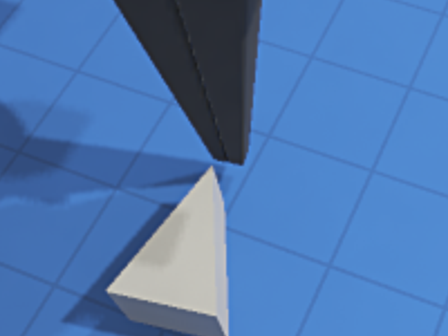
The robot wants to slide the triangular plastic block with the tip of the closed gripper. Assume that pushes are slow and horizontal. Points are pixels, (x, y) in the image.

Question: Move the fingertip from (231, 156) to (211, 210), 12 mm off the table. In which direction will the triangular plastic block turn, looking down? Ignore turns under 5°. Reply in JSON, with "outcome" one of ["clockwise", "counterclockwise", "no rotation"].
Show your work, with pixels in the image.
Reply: In the image, it goes mostly down.
The center of mass is at (187, 271).
The push's line passes through the center of mass.
Pushing down, through the center of mass, slides it with almost no turn.
Answer: {"outcome": "no rotation"}
